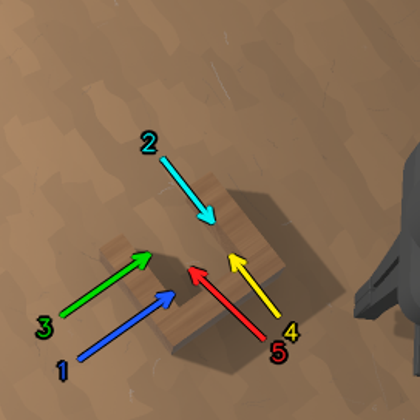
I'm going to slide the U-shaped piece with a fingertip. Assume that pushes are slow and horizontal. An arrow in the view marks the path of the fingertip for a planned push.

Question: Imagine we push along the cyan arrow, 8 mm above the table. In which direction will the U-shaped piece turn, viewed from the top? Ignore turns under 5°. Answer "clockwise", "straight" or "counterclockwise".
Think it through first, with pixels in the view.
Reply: The push goes from (163, 159) to (212, 221).
In the view, it goes mostly down.
The center of mass is at (197, 272).
The push's line passes right of the center of mass.
Pushing down, right of the center of mass, turns it clockwise.
Answer: clockwise
